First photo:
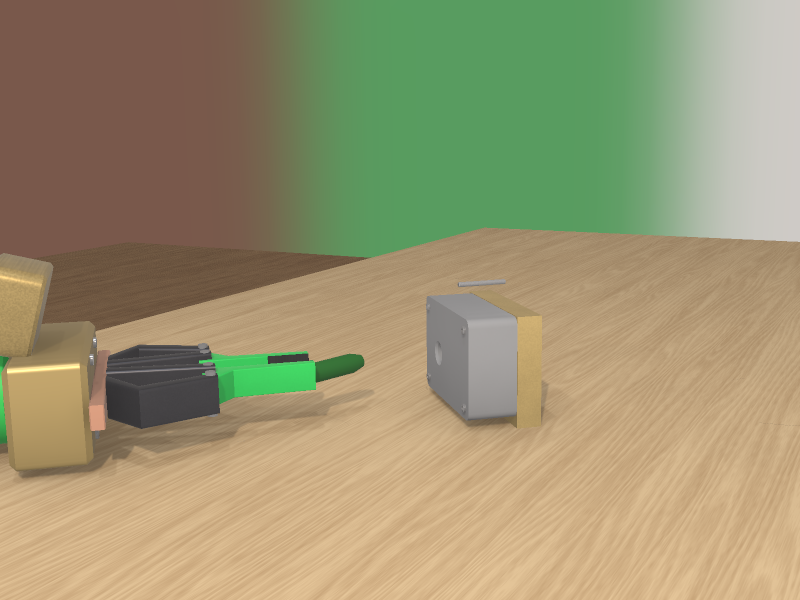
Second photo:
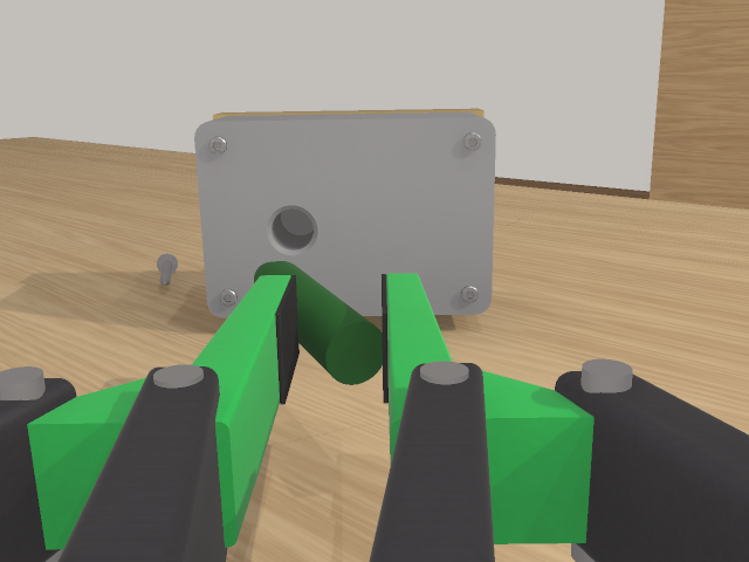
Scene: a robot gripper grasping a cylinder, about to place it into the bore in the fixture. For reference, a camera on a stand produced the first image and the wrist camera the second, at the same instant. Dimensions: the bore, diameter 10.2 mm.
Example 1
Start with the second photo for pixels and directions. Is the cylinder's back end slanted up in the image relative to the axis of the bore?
No
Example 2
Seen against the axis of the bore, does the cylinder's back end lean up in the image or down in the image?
Down
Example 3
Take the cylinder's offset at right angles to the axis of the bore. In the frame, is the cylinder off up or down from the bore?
down
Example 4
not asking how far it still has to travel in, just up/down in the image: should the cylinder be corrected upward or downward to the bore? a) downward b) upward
b
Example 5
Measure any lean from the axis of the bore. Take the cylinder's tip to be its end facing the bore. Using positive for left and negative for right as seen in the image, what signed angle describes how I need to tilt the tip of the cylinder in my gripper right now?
-25°
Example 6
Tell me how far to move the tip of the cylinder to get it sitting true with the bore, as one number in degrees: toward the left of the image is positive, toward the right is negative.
-25°
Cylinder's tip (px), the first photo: [360, 360]
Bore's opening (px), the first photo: [438, 353]
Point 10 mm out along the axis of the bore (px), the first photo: [419, 354]
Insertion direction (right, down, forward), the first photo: [0.97, -0.06, 0.24]
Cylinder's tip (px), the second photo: [269, 277]
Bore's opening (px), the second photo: [292, 230]
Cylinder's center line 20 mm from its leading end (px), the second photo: [306, 309]
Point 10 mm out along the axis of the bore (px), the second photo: [287, 239]
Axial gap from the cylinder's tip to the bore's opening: 40 mm
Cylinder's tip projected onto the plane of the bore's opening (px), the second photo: [292, 234]
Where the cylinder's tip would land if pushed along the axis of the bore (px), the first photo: [438, 354]
